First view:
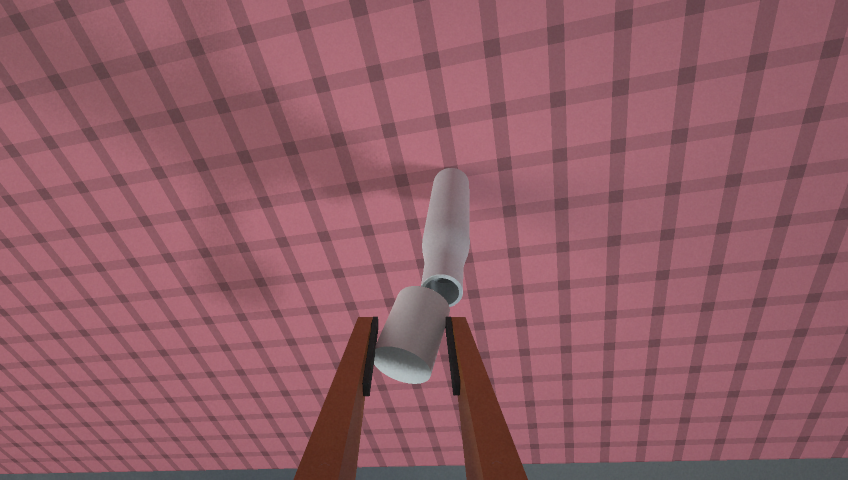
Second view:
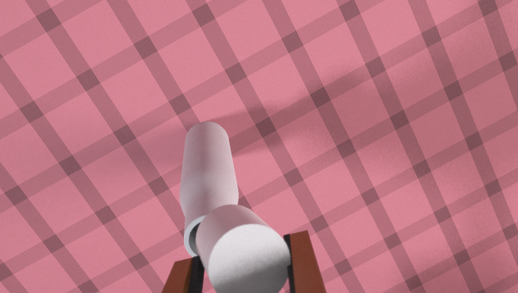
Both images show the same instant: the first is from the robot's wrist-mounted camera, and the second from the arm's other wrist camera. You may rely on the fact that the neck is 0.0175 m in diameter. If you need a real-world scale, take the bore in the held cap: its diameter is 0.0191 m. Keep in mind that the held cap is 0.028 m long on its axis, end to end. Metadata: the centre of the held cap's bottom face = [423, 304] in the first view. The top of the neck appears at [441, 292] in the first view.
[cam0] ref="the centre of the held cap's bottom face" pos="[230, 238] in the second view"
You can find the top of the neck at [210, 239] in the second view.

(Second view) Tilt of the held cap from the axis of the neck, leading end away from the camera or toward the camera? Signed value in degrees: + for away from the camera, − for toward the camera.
12

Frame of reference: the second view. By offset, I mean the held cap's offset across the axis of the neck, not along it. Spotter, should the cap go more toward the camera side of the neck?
No

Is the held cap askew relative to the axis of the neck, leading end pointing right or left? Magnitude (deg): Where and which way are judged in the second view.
Left, 8 deg

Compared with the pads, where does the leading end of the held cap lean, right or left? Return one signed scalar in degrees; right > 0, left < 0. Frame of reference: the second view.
-17
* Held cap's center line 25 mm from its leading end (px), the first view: [403, 358]
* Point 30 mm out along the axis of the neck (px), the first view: [436, 347]
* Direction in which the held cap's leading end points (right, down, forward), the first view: [0.28, -0.63, 0.72]
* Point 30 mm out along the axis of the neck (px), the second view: [212, 291]
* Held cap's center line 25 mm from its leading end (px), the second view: [247, 262]
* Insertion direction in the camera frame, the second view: [-0.11, -0.29, 0.95]
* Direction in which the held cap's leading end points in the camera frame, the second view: [-0.24, -0.07, 0.97]
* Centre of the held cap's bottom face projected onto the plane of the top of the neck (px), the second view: [229, 229]
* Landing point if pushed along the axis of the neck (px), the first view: [425, 294]

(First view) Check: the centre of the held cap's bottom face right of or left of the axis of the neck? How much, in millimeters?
Left, 7 mm

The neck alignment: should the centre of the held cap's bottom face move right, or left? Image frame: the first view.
Right

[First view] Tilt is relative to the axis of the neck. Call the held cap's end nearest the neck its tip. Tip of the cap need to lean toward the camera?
No
